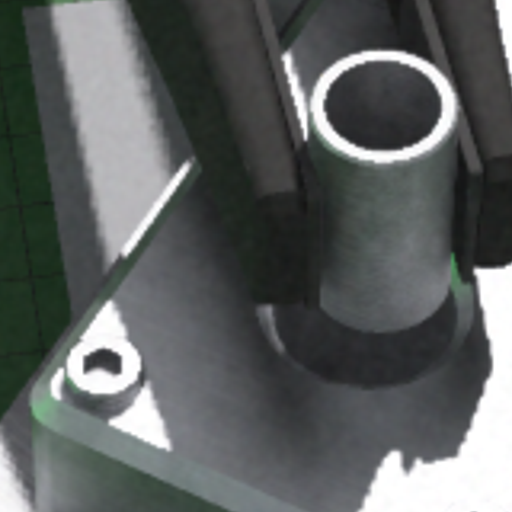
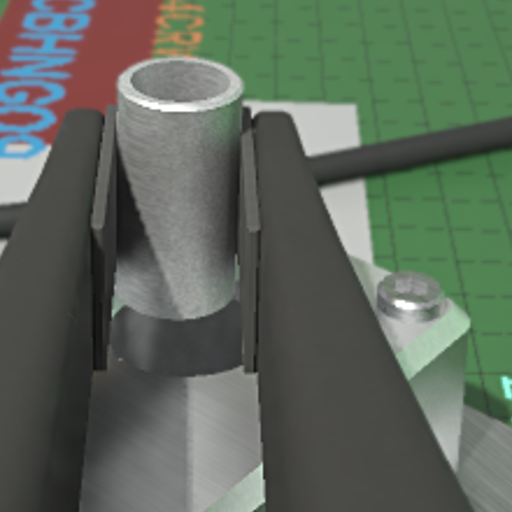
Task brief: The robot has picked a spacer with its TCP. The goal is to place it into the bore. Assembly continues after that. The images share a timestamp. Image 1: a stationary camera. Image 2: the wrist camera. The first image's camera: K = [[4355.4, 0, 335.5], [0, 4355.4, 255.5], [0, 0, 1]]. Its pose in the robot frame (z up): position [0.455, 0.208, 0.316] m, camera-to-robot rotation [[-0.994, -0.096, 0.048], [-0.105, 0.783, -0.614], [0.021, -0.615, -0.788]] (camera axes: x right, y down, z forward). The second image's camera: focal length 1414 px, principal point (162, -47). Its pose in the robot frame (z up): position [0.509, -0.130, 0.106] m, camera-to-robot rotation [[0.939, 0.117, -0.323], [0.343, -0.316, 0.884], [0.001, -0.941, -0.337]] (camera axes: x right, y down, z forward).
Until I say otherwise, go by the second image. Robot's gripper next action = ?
It's lined up and straight, so push it straight in.
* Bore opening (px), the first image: (365, 302)
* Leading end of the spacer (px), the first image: (379, 274)
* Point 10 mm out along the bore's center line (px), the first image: (368, 228)
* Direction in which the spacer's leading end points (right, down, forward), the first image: [-0.01, 0.60, 0.80]
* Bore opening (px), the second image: (185, 320)
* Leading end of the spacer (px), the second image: (175, 285)
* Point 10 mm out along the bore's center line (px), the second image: (185, 233)
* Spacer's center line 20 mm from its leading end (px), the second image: (179, 103)
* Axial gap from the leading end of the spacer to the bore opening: 3.9 mm
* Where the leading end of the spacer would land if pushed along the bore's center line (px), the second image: (175, 318)
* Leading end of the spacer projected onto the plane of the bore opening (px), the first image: (377, 302)

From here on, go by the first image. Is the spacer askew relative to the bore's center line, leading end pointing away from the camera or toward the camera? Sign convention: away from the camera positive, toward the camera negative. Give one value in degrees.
0.9
